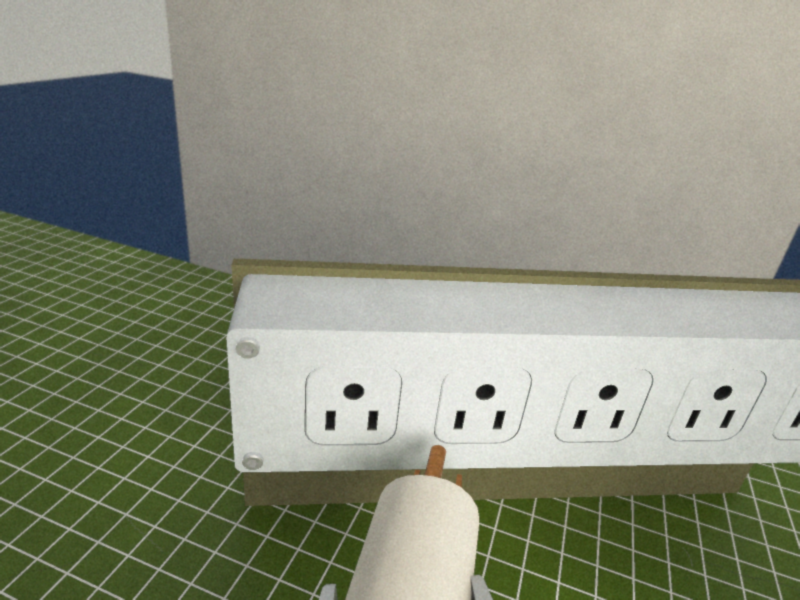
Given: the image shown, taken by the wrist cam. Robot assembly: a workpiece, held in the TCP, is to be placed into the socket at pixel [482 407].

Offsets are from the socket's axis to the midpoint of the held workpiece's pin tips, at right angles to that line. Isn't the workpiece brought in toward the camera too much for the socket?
No

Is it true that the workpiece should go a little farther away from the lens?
No

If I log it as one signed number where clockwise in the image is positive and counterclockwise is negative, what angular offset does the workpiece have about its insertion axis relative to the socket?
-8°

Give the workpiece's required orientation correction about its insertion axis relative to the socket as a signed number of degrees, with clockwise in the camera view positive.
8°

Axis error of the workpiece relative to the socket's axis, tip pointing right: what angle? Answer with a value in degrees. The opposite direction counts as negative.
16

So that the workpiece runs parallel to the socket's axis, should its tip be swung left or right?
Left

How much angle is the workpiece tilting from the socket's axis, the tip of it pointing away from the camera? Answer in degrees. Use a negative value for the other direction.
11

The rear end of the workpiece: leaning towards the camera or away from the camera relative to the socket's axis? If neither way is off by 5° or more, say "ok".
Towards
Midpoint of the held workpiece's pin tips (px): (438, 466)
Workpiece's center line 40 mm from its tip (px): (413, 579)
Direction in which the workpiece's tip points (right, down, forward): [0.21, -0.40, 0.89]
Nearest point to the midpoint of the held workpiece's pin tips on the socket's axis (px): (490, 429)
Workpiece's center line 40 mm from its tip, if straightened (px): (468, 593)
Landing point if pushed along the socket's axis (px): (433, 442)
